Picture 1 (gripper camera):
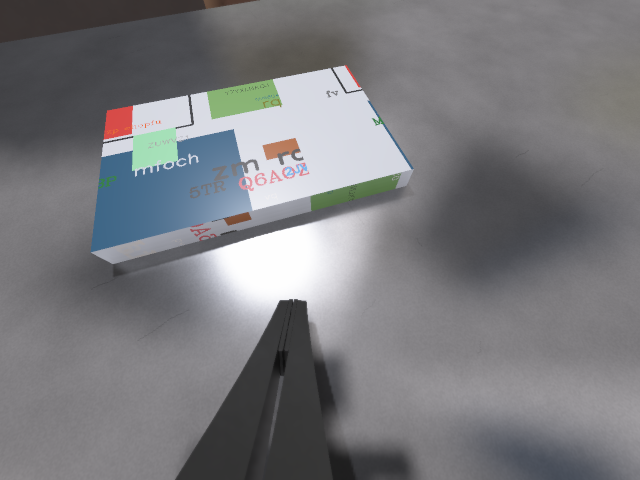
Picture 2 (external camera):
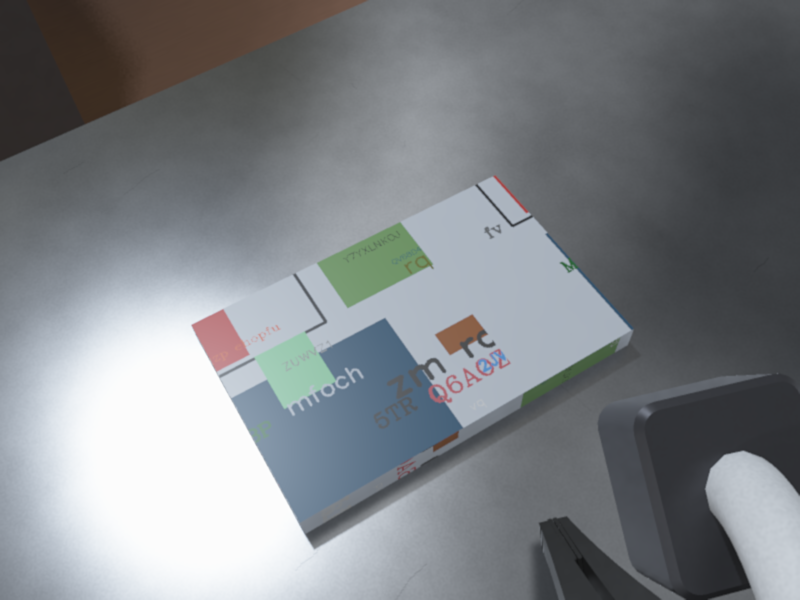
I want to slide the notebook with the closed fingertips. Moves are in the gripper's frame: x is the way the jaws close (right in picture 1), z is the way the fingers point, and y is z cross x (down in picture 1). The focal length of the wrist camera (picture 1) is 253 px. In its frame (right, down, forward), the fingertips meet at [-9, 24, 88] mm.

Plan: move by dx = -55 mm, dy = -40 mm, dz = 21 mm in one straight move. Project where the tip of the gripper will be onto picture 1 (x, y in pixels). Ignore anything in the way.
[149, 183]

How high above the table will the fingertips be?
24 mm

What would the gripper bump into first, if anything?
Nothing

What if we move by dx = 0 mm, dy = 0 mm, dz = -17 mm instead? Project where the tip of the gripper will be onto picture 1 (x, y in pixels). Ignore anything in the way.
[287, 345]
